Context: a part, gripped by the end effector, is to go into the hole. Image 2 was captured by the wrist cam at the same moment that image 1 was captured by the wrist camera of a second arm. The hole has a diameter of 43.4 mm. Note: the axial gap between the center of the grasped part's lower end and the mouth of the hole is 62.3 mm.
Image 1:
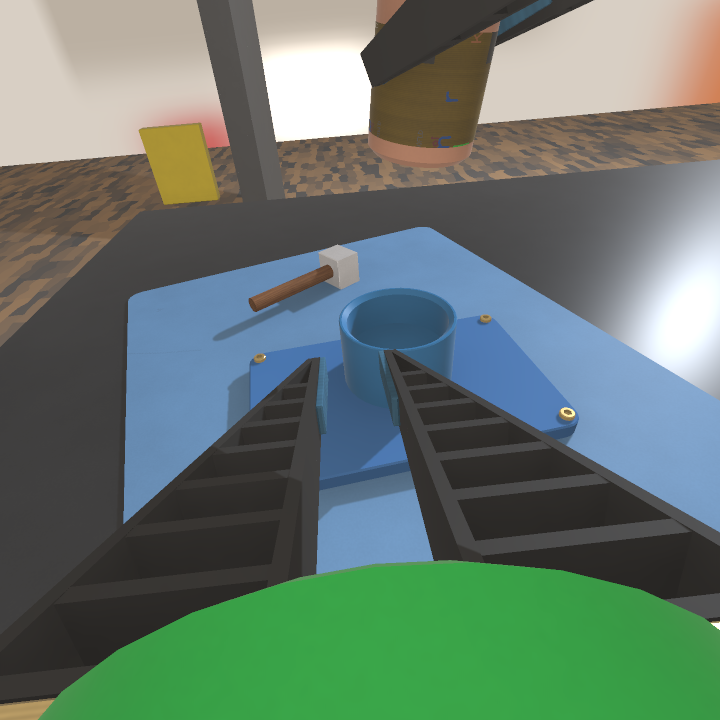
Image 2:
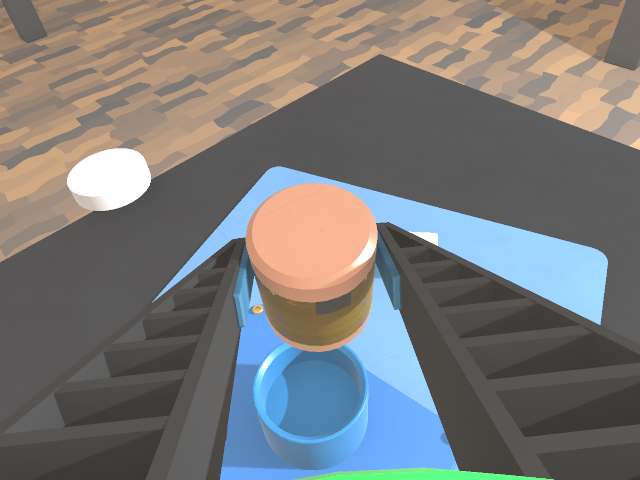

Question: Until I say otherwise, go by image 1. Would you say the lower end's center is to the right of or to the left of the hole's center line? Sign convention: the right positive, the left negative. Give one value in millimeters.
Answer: 8
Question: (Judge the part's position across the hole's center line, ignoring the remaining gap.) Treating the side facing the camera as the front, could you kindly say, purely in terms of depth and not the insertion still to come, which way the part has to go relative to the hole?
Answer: Toward the front
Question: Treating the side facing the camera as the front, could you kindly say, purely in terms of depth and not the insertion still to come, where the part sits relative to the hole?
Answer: Behind it
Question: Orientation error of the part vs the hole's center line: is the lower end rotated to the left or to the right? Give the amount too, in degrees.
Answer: 7° left
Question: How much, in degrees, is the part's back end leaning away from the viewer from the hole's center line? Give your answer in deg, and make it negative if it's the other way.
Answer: -4
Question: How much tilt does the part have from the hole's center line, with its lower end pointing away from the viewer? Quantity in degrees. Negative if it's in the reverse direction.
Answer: 4
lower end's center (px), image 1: (418, 152)
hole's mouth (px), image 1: (397, 315)
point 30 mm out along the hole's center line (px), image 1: (396, 248)
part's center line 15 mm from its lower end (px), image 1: (425, 101)
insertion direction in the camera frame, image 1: [0.07, 0.78, 0.62]
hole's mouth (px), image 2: (310, 384)
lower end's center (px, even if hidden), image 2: (318, 304)
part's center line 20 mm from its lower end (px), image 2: (315, 272)
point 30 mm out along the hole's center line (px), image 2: (303, 347)
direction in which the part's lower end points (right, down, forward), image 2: [0.05, 0.58, 0.81]
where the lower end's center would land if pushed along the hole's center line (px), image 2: (328, 392)
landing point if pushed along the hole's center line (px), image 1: (415, 310)
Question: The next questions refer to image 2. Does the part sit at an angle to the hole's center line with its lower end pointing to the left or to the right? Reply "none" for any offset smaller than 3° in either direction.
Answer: none
